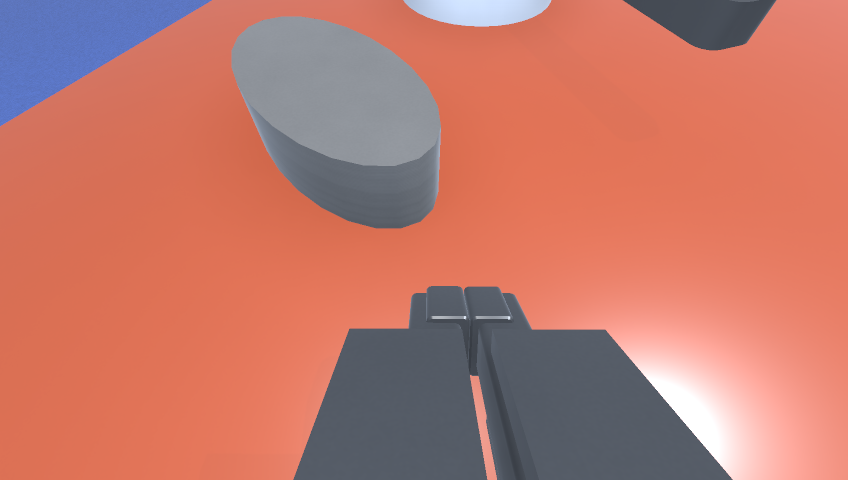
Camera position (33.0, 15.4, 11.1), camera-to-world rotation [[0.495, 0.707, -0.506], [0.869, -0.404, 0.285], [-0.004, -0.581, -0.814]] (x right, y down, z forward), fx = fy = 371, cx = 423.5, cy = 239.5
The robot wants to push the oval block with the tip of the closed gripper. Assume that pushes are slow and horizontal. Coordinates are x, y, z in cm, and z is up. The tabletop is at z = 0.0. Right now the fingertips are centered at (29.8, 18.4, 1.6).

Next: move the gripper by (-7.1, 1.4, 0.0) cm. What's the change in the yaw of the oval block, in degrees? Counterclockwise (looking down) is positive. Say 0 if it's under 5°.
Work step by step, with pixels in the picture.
The push goes from (462, 312) to (393, 146).
In the picture, it goes mostly up.
The center of mass is at (334, 111).
The push's line passes right of the center of mass.
Pushing up, right of the center of mass, turns it counterclockwise.
Answer: 6
